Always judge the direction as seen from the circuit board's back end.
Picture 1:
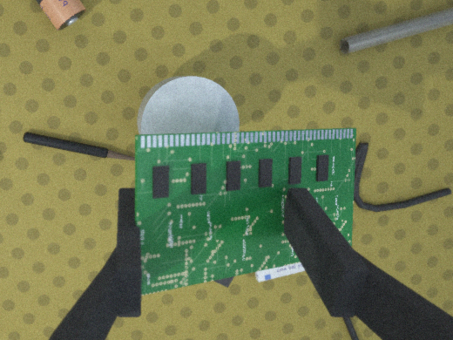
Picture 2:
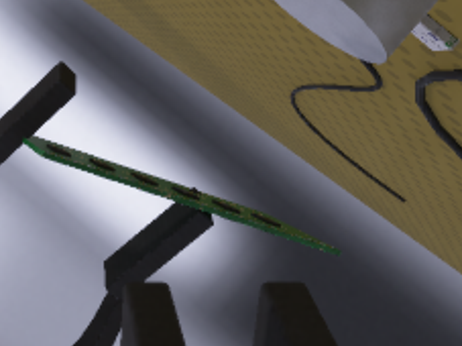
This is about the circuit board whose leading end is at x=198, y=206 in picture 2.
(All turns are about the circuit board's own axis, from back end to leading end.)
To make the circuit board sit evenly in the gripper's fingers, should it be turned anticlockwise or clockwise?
anticlockwise
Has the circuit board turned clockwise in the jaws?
yes
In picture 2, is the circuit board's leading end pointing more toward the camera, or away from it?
toward
